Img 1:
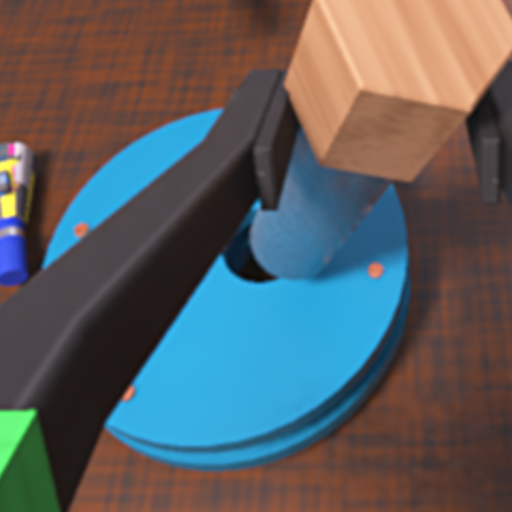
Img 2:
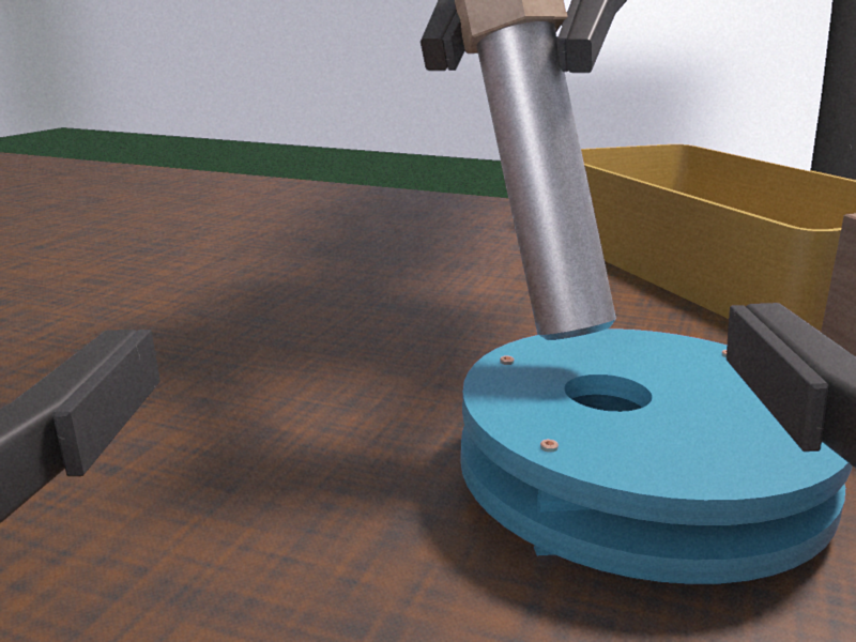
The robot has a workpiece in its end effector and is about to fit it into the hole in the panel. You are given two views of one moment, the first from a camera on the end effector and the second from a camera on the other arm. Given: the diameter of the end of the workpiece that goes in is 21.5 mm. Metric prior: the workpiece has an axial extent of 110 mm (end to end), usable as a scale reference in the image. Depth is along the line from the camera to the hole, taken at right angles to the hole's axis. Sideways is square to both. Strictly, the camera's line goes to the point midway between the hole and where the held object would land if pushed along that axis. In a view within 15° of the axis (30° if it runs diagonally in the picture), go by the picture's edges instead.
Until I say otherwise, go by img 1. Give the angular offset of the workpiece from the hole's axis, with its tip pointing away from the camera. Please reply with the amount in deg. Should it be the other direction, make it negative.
18.8
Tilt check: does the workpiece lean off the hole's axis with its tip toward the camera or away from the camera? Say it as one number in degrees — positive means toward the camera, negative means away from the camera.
-18.8
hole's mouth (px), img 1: (264, 243)
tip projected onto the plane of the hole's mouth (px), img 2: (574, 377)
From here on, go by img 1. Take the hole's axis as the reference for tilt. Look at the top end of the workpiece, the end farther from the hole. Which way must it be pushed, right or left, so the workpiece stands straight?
Left
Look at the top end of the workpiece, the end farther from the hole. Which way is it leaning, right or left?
Right
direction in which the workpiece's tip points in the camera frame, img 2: [0.21, 0.98, 0.03]
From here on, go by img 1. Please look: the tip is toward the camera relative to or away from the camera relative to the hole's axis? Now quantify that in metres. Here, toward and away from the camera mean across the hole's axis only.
toward, 0.0095 m
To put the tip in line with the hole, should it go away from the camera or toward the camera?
away
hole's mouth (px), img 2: (607, 392)
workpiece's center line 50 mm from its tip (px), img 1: (332, 169)
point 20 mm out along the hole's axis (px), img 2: (614, 322)
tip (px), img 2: (577, 333)
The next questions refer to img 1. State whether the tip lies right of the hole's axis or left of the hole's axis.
right
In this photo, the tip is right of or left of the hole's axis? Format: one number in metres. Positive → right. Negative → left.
0.0073
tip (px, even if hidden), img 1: (292, 239)
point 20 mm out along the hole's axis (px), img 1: (249, 204)
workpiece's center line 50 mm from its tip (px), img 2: (539, 152)
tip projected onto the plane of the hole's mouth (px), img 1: (300, 263)
